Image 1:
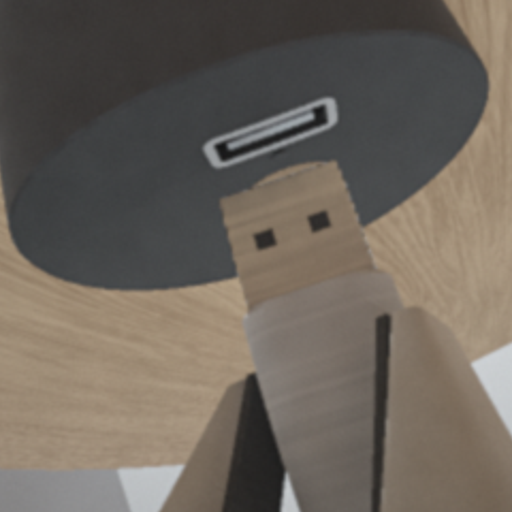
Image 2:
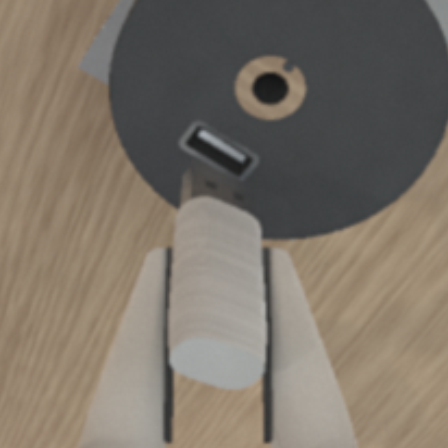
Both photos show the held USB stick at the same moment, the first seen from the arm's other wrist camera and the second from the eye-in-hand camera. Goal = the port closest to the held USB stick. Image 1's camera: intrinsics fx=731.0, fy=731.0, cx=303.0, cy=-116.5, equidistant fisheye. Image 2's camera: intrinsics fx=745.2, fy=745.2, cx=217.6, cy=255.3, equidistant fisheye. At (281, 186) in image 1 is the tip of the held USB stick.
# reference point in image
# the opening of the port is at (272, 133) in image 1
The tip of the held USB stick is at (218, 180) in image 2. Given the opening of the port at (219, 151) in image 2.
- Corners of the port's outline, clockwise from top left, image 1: (211, 144), (325, 102), (329, 123), (221, 163)
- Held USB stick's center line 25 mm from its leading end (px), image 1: (361, 427)
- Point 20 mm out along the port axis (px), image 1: (345, 305)
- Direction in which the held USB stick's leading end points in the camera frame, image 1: [-0.28, -0.63, 0.72]
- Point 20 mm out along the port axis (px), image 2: (213, 214)
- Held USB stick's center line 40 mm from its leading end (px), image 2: (217, 354)
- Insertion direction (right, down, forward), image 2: [0.05, -0.62, 0.78]
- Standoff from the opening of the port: 6.7 mm
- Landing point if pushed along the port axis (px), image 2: (220, 161)
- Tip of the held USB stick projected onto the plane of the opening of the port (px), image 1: (258, 131)
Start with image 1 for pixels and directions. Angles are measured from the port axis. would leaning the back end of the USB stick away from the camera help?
yes
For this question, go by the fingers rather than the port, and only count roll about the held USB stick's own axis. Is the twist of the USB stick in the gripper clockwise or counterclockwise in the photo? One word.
clockwise
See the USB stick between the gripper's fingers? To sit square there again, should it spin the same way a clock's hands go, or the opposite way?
It should spin the opposite way to a clock's hands, by 28°.
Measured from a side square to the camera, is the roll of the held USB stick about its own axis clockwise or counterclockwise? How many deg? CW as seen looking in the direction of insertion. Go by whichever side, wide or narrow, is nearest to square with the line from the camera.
Counterclockwise, 6 degrees
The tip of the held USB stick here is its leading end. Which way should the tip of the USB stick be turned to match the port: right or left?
Left
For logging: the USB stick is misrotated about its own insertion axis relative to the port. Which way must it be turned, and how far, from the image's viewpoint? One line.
clockwise 6 degrees
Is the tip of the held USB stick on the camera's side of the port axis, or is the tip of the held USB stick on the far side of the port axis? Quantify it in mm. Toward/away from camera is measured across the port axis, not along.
Camera's side, 1.6 mm
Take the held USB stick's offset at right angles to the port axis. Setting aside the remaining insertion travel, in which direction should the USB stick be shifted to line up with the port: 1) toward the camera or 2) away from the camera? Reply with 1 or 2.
2
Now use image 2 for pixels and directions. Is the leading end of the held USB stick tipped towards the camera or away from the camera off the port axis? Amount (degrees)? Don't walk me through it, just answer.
Towards, 4 degrees
